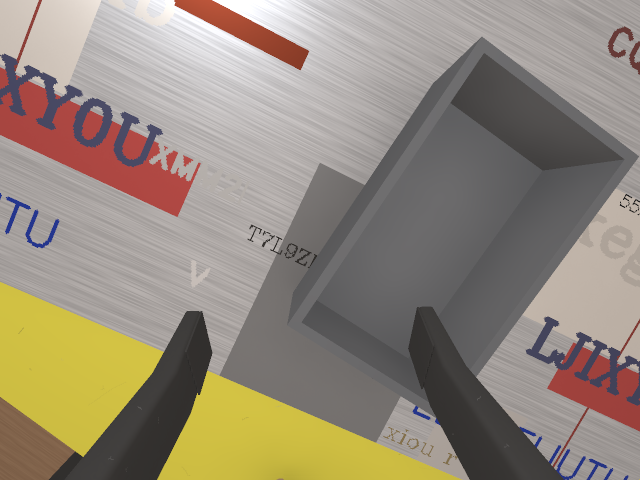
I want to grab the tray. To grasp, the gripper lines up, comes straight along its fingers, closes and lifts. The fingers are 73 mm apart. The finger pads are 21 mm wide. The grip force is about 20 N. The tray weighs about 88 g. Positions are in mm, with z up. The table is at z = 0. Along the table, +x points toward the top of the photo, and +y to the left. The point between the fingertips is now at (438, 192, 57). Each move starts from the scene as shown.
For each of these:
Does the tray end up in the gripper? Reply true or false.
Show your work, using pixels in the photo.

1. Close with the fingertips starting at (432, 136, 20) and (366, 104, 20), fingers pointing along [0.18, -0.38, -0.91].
Open fingertips: (427, 311) and (485, 437)
Their height above the table: 20 mm
Way in: clear.
The fingers overlap it by 35 mm from their tips.
Width at the pads: 19 mm
Once gripped, the pads press on it about 15° from head-on.
Weight: about 88 g
Center of mass: (432, 234)
The pads can hold that.
Answer: true

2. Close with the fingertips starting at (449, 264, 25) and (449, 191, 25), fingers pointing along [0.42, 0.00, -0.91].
Open fingertips: (148, 281) and (313, 278)
Their height above the table: 25 mm
Way in: a finger hits the tray at (318, 344).
Answer: false

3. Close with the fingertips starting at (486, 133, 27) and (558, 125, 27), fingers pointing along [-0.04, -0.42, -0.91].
Open fingertips: (445, 196) and (471, 19)
Their height above the table: 27 mm
Way in: clear.
The fingers overlap it by 27 mm from their tips.
Width at the pads: 38 mm
Once gripped, the pads press on it about 20° from head-on.
Weight: about 88 g
Center of mass: (432, 234)
The pads can hold that.
Answer: true

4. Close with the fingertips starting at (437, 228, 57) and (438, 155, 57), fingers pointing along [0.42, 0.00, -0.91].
Open fingertips: (207, 332) and (412, 328)
Their height above the table: 57 mm
Way in: clear.
Between the pads: nothing. They close 6 mm short of it.
Answer: false

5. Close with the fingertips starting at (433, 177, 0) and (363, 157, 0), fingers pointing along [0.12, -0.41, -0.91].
Open fingertips: (337, 296) and (372, 418)
Their height above the table: 0 mm
Way in: a finger hits the tray at (296, 330).
Answer: false
